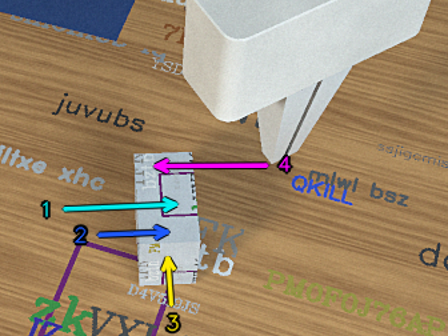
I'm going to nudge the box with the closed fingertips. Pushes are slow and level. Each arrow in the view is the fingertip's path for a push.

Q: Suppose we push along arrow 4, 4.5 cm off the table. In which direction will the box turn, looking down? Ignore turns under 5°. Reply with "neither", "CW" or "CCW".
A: CCW

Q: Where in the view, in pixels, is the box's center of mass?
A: (165, 219)

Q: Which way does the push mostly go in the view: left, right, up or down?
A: left
